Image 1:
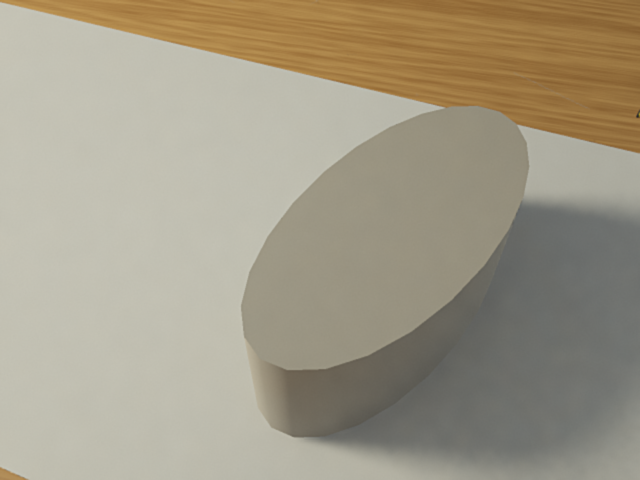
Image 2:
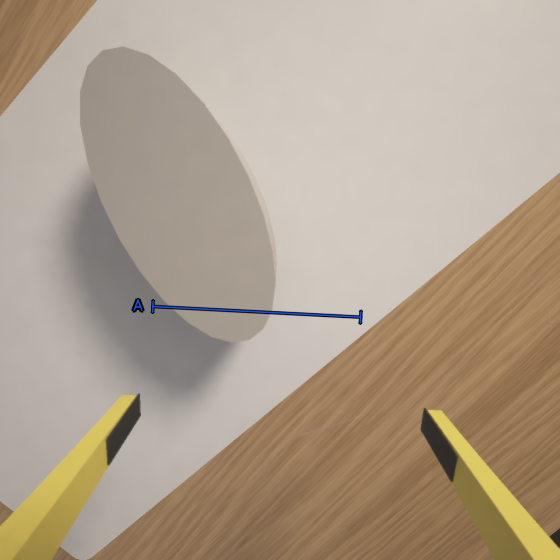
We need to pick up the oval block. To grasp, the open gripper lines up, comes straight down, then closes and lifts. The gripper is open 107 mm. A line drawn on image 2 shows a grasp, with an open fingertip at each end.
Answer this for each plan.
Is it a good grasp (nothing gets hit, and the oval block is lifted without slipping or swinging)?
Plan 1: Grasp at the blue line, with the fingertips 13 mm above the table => No
